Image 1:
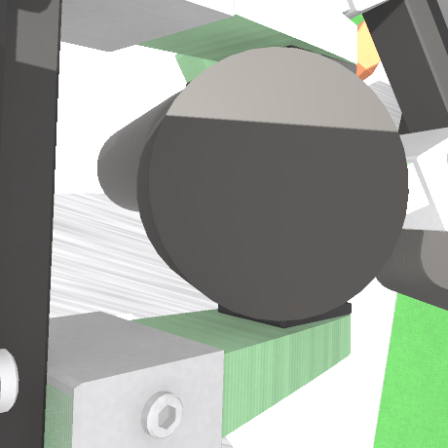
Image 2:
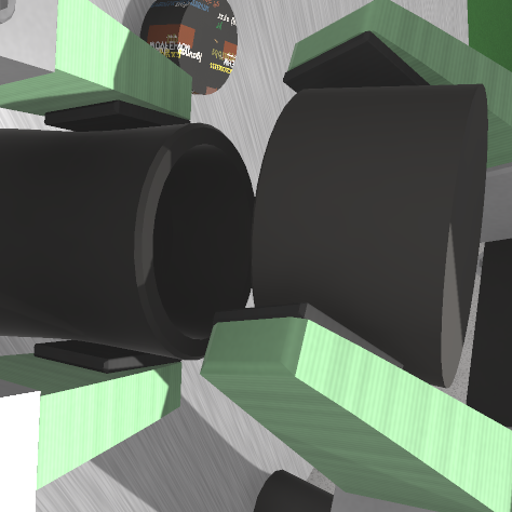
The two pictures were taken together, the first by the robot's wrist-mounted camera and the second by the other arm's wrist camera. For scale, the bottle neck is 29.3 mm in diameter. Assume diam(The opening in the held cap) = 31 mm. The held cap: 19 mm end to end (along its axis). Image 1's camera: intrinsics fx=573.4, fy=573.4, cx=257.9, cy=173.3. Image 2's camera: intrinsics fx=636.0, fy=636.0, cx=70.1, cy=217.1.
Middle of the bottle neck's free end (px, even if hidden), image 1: [285, 138]
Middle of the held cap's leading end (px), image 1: [247, 187]
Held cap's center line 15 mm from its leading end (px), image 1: [277, 183]
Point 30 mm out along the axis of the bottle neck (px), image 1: [387, 117]
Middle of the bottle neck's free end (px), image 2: [207, 241]
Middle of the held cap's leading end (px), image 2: [299, 221]
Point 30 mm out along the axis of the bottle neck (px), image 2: [497, 255]
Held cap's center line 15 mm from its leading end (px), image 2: [429, 233]
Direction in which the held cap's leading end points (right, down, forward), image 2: [-0.79, -0.09, 0.60]
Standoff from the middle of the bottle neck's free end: 0.65 cm
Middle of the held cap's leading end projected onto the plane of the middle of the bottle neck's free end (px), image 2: [253, 220]
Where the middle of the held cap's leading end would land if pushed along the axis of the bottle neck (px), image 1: [233, 187]
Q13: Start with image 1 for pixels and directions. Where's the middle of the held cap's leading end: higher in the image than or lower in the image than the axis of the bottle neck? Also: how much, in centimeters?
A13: Lower, 0.71 cm
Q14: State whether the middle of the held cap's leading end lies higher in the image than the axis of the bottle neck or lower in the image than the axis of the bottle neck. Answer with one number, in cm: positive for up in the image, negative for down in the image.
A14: -0.71
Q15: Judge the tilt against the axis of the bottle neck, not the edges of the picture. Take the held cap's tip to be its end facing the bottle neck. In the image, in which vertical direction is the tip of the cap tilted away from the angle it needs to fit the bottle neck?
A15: Down
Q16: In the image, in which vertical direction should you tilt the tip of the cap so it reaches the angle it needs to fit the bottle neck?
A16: Up
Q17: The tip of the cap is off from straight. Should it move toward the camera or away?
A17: toward
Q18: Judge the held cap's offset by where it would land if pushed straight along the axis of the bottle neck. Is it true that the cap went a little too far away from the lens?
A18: No
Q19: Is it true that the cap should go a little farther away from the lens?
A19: Yes
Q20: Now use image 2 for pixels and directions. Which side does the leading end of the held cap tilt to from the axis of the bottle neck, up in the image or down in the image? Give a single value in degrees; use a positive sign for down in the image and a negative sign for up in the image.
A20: -4
